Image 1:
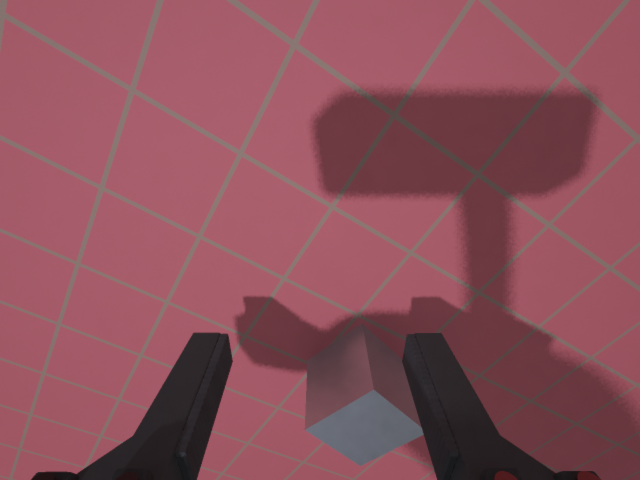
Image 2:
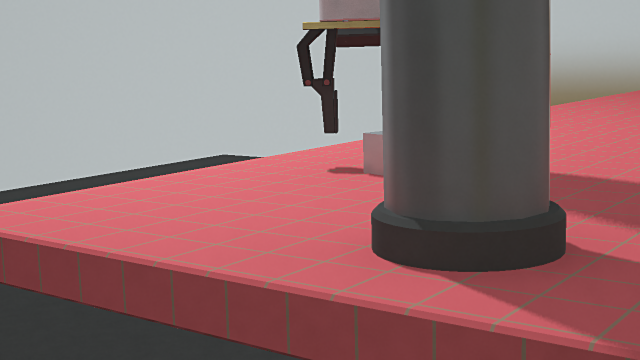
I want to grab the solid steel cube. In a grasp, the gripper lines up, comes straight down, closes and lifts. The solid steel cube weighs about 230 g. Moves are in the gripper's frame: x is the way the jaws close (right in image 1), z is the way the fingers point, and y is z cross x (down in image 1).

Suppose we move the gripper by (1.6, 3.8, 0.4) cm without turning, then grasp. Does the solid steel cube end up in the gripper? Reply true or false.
true
